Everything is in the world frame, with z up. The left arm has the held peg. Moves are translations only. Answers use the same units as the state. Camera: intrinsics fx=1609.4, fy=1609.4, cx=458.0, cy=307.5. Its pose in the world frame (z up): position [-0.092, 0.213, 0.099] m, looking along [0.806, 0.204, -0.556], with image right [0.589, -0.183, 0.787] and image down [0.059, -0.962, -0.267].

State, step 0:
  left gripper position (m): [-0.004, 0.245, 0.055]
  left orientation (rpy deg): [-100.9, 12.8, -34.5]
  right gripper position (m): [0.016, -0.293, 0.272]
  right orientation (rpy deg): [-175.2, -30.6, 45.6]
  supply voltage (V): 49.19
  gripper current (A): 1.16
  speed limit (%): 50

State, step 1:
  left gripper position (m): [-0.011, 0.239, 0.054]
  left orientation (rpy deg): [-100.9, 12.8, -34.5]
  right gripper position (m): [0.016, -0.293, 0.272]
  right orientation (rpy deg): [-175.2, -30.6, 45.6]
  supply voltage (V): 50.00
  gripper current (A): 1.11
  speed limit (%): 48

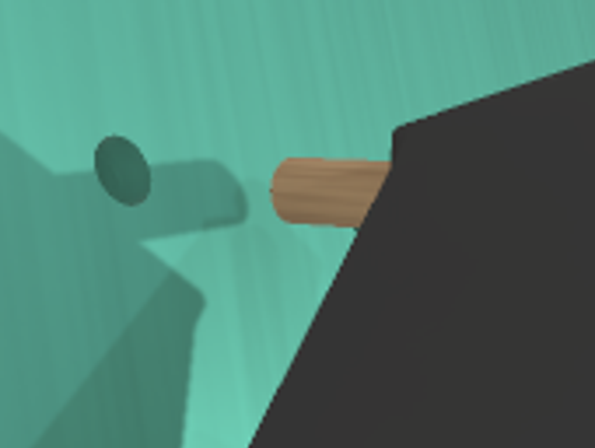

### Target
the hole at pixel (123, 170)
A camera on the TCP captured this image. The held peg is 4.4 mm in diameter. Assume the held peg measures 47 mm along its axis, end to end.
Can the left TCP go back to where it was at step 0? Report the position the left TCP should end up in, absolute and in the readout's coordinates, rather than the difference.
[-0.004, 0.245, 0.055]
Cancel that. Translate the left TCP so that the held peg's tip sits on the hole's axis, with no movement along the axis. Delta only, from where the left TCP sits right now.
[-0.011, 0.001, 0.000]
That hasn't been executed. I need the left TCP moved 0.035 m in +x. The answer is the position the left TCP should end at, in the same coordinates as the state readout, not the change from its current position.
[0.024, 0.239, 0.054]
